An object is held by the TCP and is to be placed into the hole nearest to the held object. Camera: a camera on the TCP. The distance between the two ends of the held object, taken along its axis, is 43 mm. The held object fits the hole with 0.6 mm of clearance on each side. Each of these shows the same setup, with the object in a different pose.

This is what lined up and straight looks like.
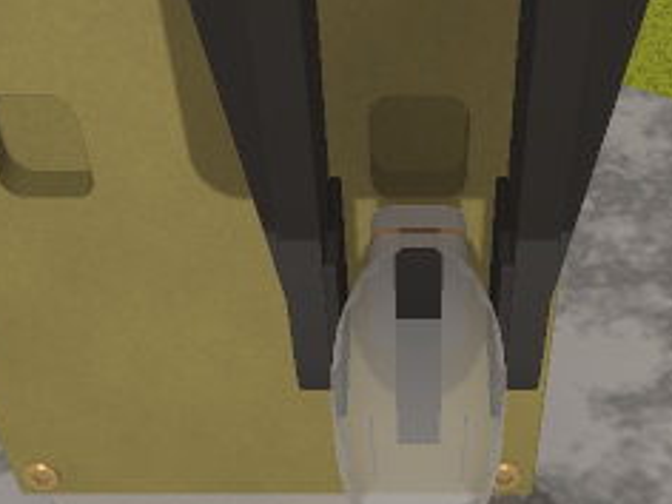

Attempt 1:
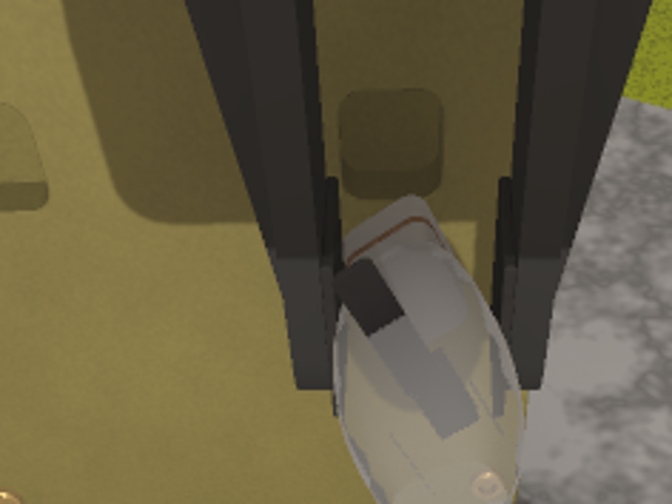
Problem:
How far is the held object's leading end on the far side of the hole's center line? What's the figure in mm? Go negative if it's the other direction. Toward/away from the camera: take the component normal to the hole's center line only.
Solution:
4.3

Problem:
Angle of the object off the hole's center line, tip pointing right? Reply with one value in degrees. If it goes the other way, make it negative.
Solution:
-4.4

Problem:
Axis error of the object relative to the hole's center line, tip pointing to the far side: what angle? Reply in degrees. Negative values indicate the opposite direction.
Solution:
0.6

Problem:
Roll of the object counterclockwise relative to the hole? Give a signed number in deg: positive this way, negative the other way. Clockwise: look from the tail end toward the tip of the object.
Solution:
28.6

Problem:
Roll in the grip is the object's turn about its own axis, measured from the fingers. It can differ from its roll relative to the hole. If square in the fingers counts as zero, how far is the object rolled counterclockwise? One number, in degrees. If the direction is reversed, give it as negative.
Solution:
28.7

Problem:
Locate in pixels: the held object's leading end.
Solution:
[398, 251]

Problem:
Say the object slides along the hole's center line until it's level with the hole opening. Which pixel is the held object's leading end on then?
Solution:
[393, 183]

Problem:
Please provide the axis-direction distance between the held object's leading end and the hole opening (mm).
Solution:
13.7
